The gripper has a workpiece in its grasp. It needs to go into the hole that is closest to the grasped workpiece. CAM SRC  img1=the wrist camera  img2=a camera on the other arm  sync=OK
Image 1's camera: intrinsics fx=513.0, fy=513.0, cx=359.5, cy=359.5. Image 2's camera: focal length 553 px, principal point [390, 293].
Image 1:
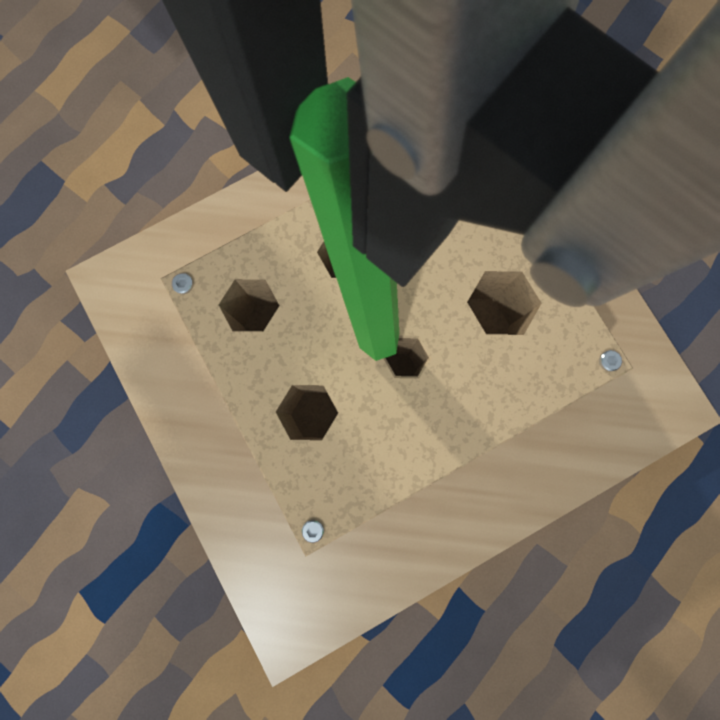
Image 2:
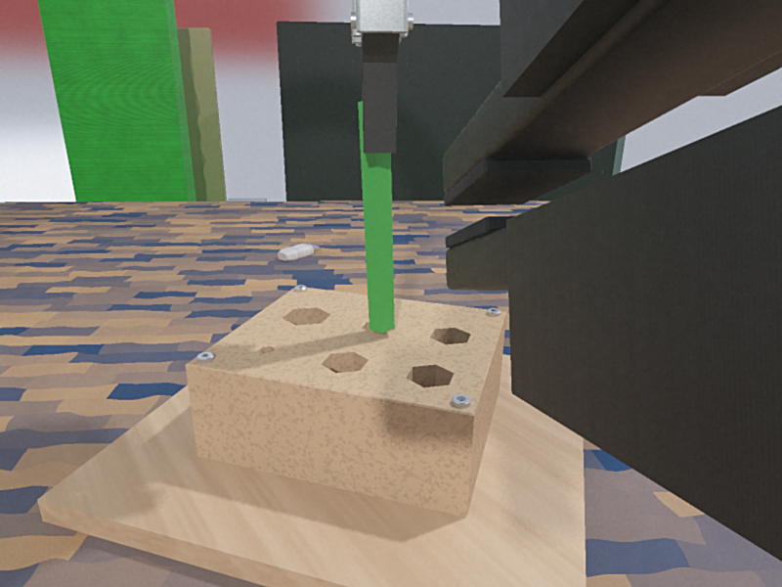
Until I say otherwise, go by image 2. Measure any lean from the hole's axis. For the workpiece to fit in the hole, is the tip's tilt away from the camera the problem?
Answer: Yes
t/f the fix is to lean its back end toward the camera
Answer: false
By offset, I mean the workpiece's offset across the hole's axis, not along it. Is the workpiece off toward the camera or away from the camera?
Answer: toward the camera
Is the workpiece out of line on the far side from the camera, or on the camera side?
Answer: On the camera side, 9.1 mm.
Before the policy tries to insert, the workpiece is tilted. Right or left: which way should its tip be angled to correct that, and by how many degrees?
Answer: Left, 2 degrees
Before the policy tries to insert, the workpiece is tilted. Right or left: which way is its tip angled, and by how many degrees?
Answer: Right, 2 degrees
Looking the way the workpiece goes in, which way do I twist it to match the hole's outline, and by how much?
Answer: Clockwise, 21°
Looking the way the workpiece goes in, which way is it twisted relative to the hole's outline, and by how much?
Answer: Counterclockwise, 21°
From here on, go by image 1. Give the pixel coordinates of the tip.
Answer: [379, 341]
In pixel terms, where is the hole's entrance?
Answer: [406, 356]
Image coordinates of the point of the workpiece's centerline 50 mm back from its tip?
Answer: [366, 270]
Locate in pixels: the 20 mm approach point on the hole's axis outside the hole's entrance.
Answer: [413, 346]
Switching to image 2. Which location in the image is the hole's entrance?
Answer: [375, 325]
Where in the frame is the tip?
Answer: [381, 325]
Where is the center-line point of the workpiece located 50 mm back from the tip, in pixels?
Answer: [377, 218]
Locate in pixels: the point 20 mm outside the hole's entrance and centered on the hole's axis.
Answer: [375, 284]
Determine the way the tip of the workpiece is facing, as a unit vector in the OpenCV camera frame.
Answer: [0.02, 0.87, 0.49]
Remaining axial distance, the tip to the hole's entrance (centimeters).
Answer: 0.39 cm
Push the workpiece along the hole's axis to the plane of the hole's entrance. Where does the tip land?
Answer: [381, 333]
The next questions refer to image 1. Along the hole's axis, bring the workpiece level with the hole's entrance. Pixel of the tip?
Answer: [379, 343]
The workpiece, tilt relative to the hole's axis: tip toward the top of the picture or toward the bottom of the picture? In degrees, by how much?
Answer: Down, 7°
